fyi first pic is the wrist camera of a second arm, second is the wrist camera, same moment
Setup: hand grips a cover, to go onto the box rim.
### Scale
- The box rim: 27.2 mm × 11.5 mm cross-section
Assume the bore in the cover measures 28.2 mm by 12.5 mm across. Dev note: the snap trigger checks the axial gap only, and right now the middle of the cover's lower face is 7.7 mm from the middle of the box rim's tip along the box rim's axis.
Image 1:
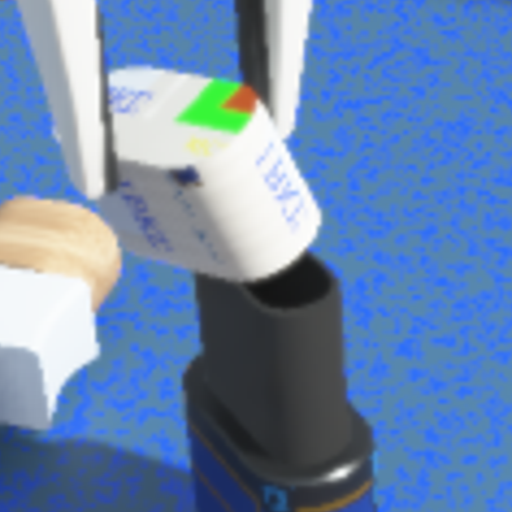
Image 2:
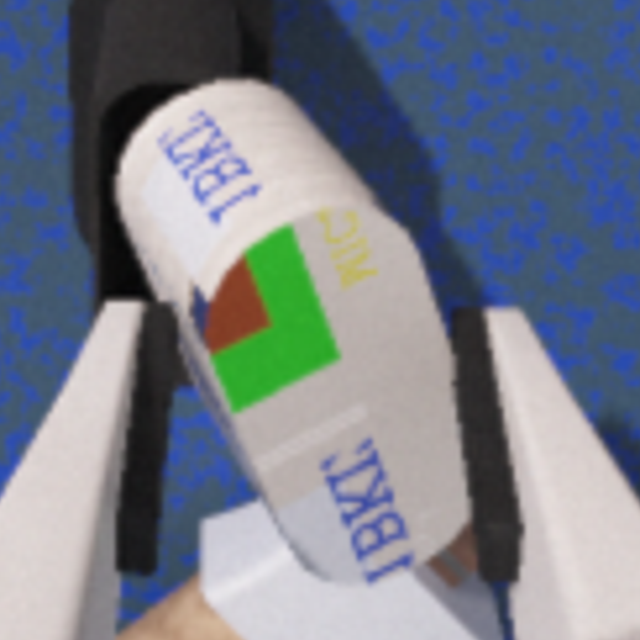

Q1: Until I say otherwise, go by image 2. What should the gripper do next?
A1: Swing the cover's rear end 19° left and 6° to the near side, pivoting on its leading end. Turn it 20° clockwise, as seen from its rear end. Shift the cover 6.4 mm left and 1.0 mm to the far side. Then push it straight on.
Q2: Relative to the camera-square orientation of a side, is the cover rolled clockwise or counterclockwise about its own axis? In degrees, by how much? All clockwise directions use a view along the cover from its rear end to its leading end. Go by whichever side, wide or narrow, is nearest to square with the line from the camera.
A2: 11° clockwise
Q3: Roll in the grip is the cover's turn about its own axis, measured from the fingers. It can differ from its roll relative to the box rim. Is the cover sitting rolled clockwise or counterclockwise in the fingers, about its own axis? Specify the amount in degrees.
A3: 20° counterclockwise
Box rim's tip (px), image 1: (263, 257)
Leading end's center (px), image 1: (218, 228)
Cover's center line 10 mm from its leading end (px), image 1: (184, 169)
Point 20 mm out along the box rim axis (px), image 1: (253, 124)
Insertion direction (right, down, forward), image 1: [-0.01, 0.69, 0.73]
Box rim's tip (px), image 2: (165, 230)
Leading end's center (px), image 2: (251, 261)
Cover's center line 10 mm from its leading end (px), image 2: (301, 333)
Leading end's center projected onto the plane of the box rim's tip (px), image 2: (249, 218)
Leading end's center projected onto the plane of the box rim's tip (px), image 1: (222, 278)
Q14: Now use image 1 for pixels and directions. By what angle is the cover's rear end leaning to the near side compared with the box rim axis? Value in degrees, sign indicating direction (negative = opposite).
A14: +3
